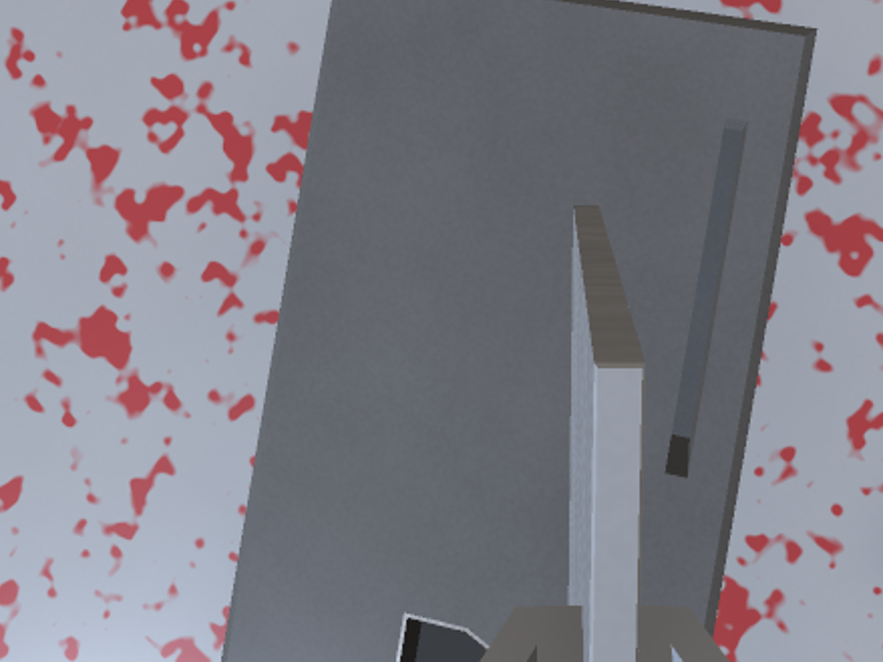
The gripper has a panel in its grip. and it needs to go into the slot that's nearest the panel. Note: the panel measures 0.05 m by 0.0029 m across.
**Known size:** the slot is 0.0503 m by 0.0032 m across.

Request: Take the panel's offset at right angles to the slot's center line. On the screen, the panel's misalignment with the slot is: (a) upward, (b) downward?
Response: (b) downward
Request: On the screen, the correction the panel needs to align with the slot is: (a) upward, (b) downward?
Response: (a) upward
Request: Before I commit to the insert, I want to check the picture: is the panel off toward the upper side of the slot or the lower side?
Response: It's off toward the lower side in the picture.
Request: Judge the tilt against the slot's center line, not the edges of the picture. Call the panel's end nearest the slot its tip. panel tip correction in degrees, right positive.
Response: 9
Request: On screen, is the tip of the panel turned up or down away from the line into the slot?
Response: up
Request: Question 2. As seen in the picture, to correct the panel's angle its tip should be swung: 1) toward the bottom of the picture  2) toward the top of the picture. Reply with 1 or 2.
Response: 1
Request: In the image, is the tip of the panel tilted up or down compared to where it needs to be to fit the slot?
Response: up
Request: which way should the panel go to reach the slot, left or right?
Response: right
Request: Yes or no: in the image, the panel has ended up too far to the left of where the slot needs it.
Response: Yes
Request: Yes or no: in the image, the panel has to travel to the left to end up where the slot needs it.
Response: No
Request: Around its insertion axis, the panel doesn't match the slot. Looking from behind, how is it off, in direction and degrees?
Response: Counter-clockwise by 9°
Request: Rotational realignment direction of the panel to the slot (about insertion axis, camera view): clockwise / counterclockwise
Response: clockwise
